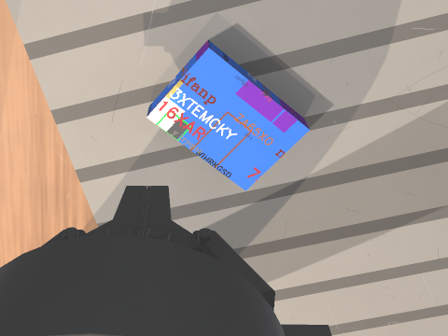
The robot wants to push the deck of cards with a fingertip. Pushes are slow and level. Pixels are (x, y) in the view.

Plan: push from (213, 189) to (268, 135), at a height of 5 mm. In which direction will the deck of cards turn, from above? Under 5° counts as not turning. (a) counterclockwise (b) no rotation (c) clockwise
a
